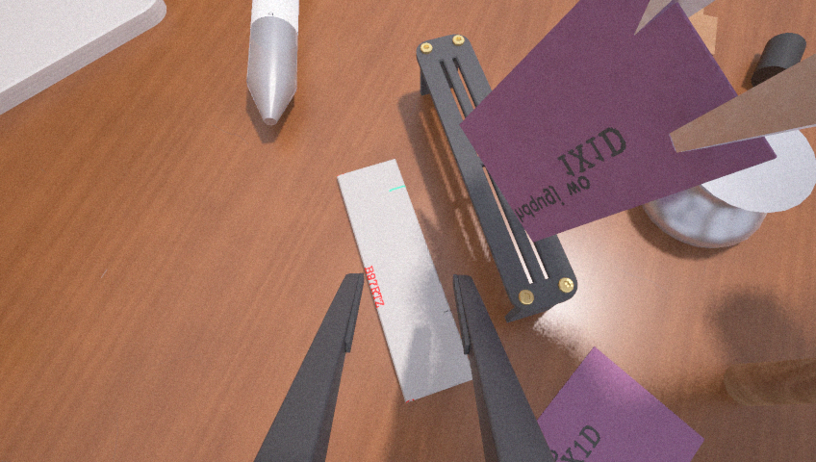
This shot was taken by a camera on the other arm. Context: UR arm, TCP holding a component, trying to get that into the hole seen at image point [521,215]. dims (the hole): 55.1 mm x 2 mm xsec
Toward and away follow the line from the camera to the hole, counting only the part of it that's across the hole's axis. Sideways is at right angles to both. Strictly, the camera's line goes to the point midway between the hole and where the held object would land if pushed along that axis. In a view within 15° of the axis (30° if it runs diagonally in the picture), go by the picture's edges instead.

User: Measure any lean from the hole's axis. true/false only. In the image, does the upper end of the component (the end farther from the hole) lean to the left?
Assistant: false
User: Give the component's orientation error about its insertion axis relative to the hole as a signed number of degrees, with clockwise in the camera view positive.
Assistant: -19°
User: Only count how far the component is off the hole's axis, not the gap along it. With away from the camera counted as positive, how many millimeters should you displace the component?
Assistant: -2 mm
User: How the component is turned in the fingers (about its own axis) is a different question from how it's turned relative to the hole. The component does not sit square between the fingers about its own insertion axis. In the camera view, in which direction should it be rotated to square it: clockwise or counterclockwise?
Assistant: Clockwise
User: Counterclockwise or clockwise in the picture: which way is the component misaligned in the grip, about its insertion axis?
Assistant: counterclockwise
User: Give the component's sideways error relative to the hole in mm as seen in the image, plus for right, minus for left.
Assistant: -15 mm
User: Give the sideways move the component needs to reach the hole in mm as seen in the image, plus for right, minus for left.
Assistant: +15 mm
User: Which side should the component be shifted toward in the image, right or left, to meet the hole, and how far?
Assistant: Right, 15 mm
